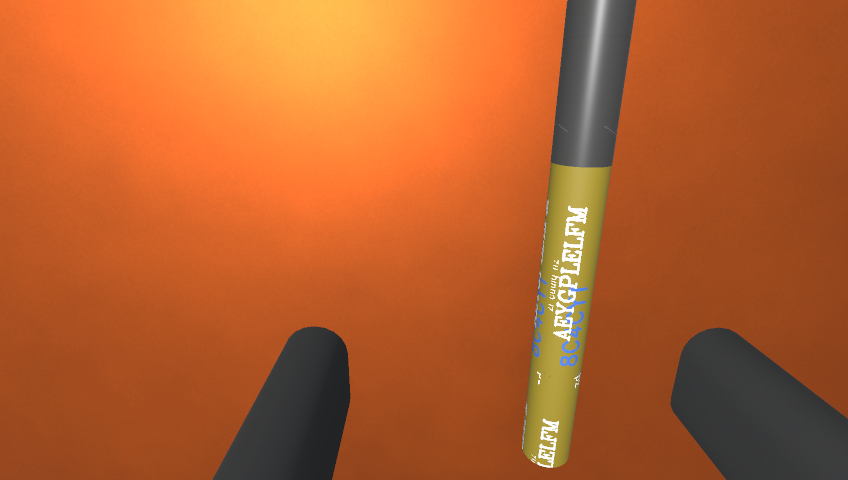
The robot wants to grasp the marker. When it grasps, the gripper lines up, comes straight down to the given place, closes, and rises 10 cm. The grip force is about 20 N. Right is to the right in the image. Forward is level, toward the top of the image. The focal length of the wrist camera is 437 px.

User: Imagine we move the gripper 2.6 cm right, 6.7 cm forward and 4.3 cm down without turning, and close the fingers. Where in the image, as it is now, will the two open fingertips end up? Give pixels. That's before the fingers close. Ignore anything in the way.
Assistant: (464, 46) and (733, 48)

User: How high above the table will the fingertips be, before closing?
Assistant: 0.8 cm

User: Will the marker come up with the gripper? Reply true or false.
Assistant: true

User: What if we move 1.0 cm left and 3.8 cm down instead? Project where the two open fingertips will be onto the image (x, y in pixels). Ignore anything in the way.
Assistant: (335, 294) and (568, 295)

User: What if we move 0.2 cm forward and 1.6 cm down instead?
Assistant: (359, 324) and (639, 325)

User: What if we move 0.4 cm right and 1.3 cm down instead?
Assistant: (375, 341) and (662, 342)

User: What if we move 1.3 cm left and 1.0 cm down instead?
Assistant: (302, 347) and (596, 348)
